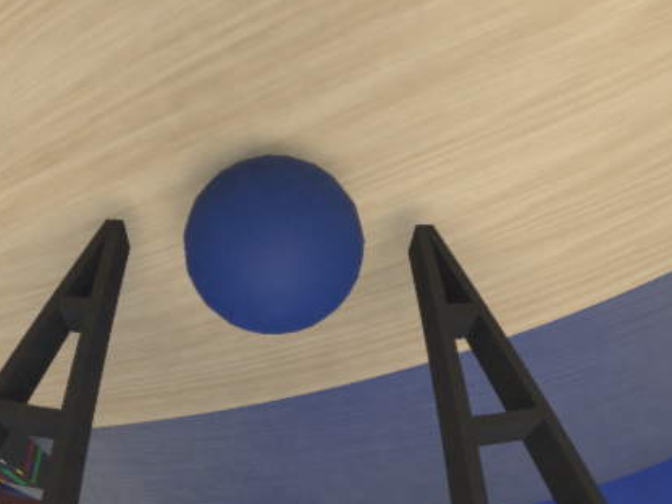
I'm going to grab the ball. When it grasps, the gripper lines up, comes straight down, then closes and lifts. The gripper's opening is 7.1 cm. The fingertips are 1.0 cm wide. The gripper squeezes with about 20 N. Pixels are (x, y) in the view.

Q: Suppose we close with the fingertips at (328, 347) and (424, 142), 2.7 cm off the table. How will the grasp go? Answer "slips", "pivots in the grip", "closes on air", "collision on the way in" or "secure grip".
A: slips
